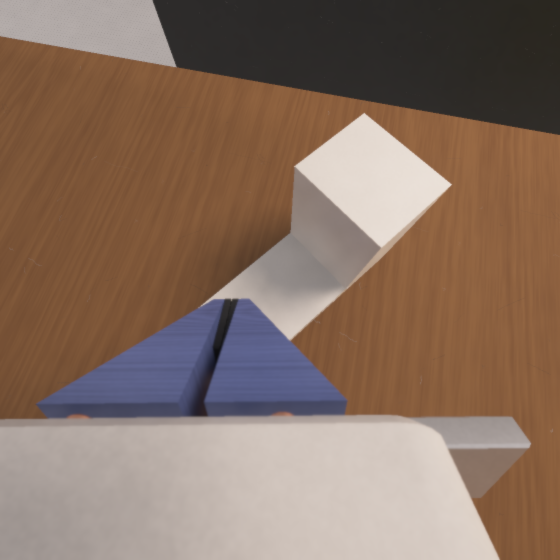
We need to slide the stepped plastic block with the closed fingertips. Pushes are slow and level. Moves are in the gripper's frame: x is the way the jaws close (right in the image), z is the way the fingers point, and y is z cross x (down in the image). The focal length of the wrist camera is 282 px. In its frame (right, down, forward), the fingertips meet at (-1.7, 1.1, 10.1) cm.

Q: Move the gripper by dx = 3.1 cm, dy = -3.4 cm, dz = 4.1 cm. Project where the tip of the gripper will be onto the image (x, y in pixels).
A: (313, 181)

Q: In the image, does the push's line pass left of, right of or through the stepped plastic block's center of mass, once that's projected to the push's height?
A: Left of it

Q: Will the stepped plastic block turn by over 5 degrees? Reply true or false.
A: true
